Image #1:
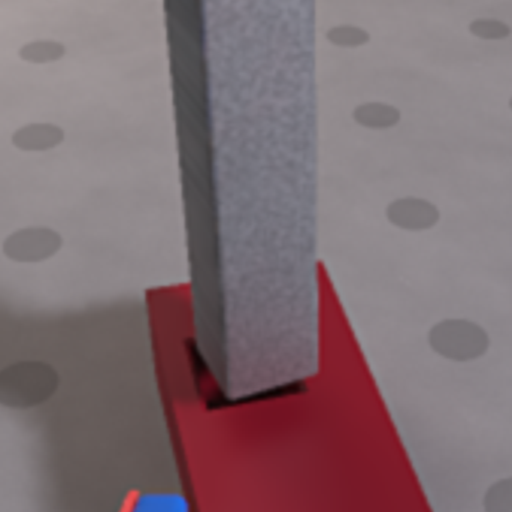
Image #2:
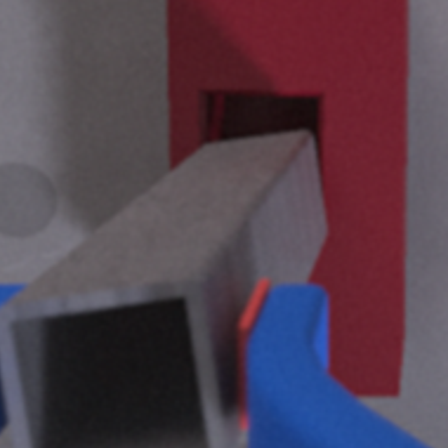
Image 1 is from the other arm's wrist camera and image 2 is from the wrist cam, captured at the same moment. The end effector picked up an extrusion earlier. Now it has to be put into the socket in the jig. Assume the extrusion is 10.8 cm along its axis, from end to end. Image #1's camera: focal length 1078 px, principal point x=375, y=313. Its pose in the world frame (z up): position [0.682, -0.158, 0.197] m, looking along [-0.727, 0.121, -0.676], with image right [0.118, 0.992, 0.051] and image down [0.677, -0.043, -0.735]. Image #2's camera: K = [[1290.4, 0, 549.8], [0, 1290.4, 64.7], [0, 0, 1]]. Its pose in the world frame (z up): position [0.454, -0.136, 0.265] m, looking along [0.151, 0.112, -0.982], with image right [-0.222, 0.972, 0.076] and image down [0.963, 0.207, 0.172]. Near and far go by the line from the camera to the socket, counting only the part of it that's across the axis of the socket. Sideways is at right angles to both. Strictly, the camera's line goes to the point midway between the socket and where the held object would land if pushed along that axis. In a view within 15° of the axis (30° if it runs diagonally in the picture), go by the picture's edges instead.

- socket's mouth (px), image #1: x=244, y=364
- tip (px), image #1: x=256, y=357
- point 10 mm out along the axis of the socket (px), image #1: x=242, y=331
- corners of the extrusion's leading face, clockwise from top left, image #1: x=194, y=343, x=282, y=318, x=320, y=372, x=228, y=400
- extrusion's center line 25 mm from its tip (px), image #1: x=251, y=259
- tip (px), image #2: x=264, y=191
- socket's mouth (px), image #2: x=261, y=150
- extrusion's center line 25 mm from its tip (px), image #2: x=243, y=219
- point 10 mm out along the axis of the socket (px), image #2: x=253, y=163
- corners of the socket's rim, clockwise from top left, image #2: x=204, y=95, x=317, y=97, x=317, y=204, x=206, y=203
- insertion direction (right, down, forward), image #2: [-0.08, -0.17, 0.98]
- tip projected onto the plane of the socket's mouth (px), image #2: x=270, y=181
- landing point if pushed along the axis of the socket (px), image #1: x=257, y=382

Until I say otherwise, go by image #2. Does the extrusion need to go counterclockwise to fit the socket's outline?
No

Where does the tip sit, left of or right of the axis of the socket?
right

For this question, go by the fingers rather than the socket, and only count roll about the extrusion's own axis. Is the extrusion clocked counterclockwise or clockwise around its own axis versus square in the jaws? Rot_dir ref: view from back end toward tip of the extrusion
counterclockwise

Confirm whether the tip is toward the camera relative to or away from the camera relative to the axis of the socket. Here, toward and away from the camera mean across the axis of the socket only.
away

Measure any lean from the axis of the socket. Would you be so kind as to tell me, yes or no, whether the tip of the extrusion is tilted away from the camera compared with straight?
Yes

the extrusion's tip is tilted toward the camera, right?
no

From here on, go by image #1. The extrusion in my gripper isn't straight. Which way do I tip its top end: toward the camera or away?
Toward the camera.

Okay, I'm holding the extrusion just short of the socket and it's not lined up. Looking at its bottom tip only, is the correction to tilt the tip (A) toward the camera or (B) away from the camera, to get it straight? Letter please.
B
